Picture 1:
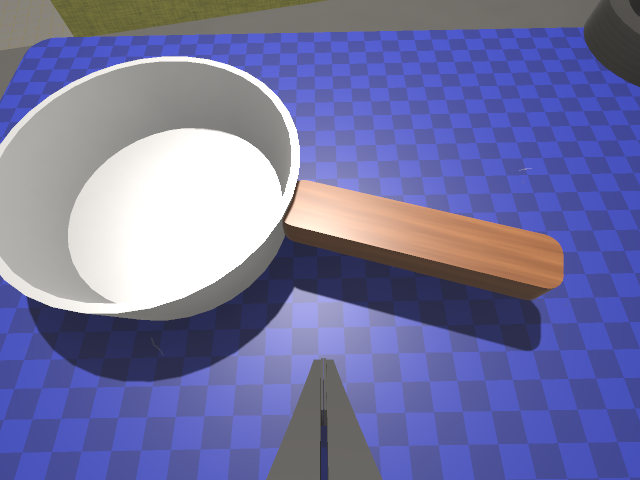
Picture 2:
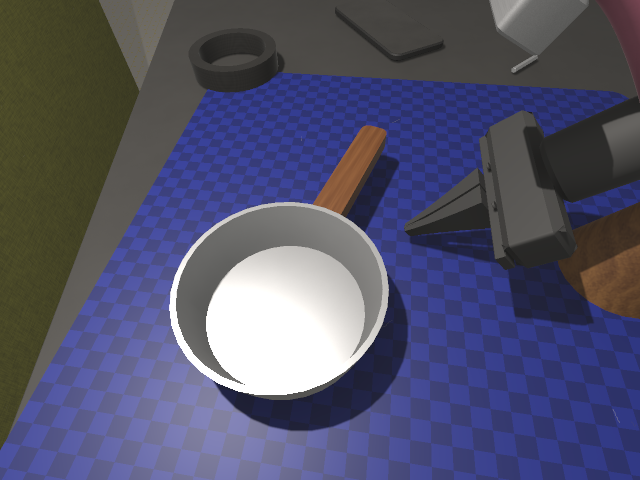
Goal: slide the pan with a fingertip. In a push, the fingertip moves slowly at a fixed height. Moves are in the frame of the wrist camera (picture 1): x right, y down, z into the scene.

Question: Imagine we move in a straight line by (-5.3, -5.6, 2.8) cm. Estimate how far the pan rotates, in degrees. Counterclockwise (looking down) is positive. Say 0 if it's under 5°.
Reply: 0

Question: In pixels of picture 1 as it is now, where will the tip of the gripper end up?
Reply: (209, 224)

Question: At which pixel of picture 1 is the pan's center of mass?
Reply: (184, 199)

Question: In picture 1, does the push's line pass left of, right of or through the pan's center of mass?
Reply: Through it
